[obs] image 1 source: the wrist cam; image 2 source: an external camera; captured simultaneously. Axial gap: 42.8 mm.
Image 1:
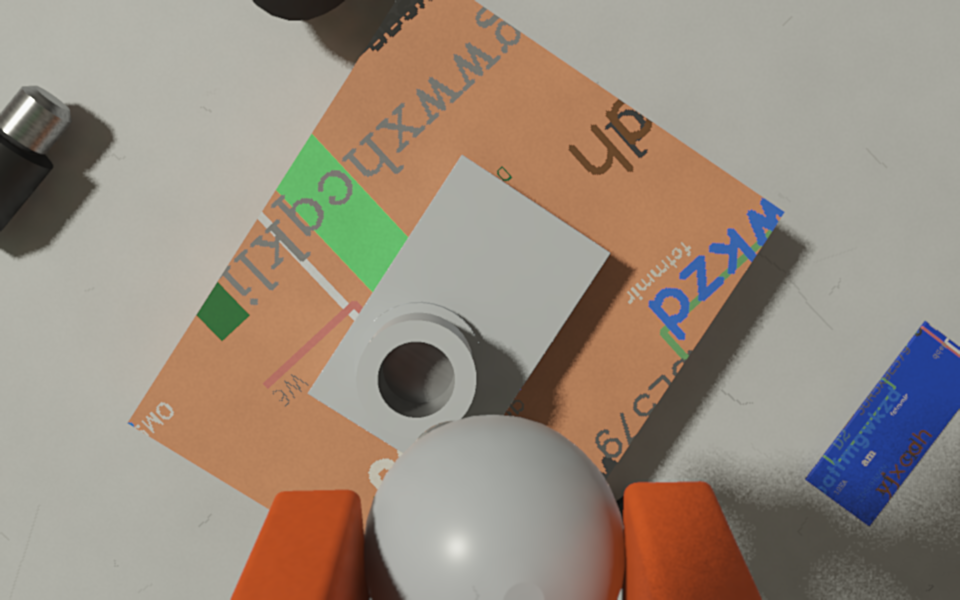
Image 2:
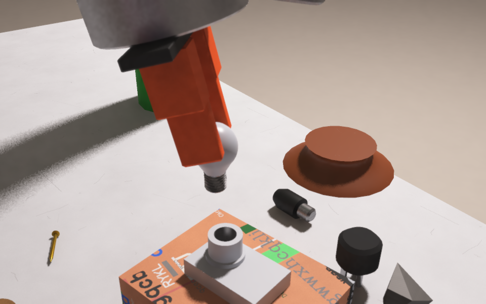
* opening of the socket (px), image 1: (416, 379)
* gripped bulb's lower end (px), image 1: (452, 465)
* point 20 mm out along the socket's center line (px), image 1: (412, 401)
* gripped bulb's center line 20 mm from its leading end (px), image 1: (476, 511)
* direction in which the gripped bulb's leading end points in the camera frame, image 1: [-0.18, -0.08, 0.98]
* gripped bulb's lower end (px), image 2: (215, 186)
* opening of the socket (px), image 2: (225, 234)
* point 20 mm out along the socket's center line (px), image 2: (225, 209)
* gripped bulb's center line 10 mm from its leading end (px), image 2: (215, 173)
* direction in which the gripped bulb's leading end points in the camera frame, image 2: [0.00, 0.78, 0.62]
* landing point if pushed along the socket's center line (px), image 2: (216, 240)
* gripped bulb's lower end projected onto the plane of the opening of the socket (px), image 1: (451, 402)
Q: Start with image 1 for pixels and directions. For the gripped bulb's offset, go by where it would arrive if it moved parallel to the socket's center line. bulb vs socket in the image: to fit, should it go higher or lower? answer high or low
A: high
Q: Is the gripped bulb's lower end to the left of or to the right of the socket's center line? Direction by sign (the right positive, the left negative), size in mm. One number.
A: 6.8
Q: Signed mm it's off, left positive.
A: -6.8 mm
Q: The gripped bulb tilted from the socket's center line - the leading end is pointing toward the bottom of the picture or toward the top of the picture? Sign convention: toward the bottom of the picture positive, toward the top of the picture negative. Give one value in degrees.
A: 0.0
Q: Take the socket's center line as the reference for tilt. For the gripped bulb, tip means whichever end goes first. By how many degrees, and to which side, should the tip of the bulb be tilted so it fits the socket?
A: 7.9° to the right
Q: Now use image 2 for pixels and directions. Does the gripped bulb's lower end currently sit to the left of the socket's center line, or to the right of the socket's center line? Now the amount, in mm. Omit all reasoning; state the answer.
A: 5.7 mm left
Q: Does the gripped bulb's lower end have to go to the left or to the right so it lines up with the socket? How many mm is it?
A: 5.7 mm right
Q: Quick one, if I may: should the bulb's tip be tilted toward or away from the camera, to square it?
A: Toward
